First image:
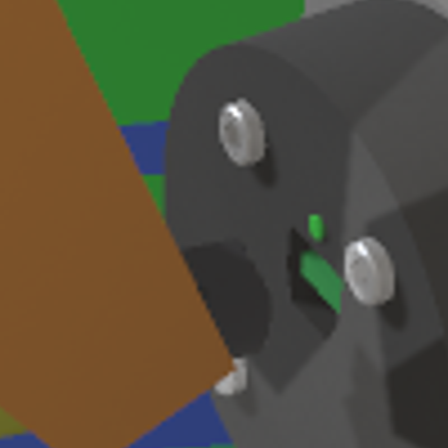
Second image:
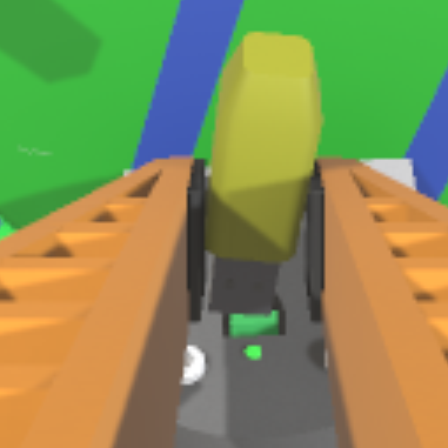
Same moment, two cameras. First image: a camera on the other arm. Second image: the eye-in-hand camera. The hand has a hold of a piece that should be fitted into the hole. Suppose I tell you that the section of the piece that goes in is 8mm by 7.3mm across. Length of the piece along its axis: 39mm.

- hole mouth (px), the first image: (312, 286)
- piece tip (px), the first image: (254, 299)
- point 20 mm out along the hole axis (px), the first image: (103, 360)
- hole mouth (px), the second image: (253, 313)
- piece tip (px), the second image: (239, 294)
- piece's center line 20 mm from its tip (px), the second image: (257, 181)
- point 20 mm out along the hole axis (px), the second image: (243, 206)
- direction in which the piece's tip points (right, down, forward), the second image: [-0.12, 0.78, 0.62]
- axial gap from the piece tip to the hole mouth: 7 mm
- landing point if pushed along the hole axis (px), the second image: (242, 327)
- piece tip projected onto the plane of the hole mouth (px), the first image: (323, 275)

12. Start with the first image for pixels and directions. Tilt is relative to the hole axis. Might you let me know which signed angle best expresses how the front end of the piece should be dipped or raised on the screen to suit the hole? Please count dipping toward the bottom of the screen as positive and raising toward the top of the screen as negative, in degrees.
-7°

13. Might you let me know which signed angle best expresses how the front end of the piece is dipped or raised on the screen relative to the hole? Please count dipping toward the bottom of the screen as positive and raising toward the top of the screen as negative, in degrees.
+7°

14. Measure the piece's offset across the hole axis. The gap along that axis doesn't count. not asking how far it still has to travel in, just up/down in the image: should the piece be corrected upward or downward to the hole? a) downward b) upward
a

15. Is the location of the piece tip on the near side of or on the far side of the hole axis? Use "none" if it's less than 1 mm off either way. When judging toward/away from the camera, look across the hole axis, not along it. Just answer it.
near side

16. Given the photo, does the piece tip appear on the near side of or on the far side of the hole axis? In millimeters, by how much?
near side, 3 mm

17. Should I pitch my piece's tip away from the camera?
Yes.

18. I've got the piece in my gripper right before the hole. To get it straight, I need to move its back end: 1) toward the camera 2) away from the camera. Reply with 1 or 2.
1
